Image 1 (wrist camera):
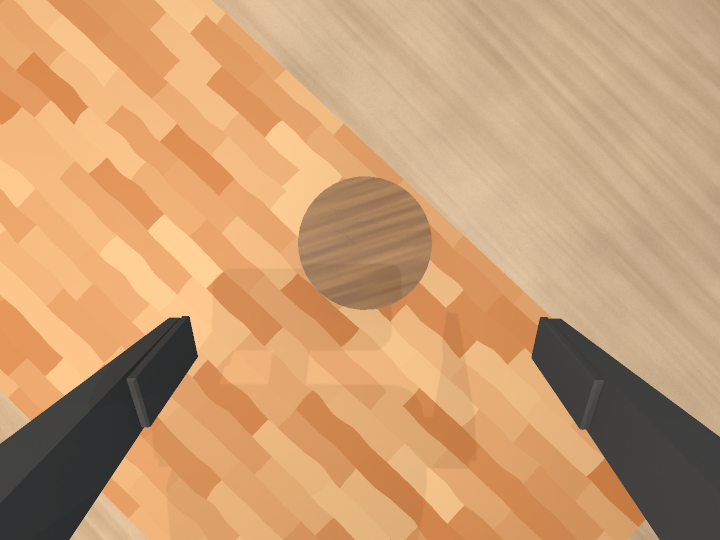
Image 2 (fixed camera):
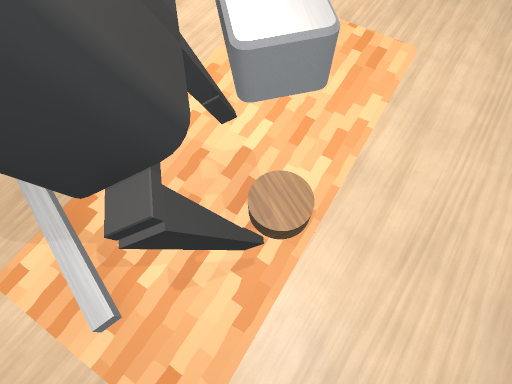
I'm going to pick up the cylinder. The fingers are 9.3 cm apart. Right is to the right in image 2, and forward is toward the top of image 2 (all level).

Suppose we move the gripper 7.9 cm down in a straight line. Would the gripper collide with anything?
Yes.
